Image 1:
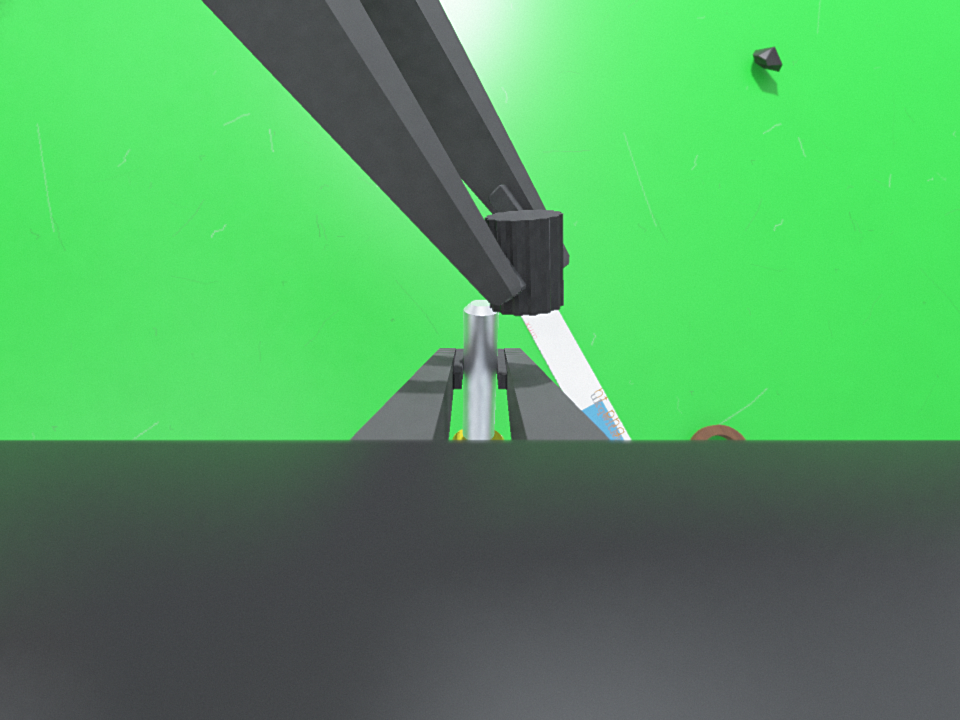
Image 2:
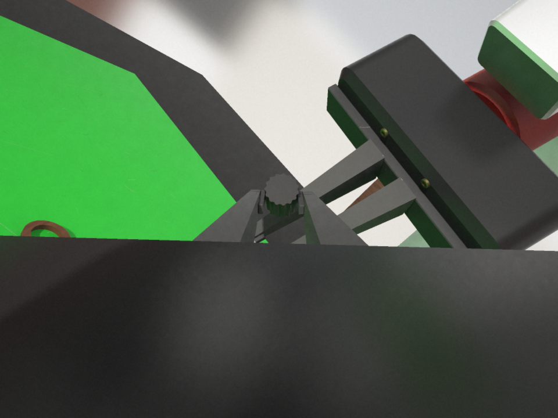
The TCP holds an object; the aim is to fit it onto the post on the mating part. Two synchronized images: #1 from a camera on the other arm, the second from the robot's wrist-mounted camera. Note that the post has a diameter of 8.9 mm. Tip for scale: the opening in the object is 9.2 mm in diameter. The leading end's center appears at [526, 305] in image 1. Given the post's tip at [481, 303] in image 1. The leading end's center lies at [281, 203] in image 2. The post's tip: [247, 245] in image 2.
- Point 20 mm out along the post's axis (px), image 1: [483, 222]
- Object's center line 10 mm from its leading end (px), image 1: [524, 257]
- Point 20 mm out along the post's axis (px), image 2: [243, 231]
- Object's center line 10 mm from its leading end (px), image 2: [281, 195]
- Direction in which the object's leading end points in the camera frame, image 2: [0.00, 0.32, 0.95]
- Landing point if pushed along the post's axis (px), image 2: [281, 209]
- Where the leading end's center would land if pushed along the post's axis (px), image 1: [524, 340]
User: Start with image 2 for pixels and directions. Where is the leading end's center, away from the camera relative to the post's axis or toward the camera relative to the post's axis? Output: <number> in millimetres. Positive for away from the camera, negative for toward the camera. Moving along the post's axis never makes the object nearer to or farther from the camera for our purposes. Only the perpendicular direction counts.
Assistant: 17.6
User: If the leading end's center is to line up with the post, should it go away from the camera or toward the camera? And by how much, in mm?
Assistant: Toward, 17.6 mm
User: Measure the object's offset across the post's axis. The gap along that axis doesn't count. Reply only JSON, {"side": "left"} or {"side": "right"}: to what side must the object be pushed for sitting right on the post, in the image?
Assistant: {"side": "left"}
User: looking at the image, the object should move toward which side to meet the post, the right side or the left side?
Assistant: the left side
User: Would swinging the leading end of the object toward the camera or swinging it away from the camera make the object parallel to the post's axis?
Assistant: Toward
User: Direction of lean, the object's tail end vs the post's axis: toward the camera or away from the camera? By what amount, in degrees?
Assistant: Toward, 5 deg
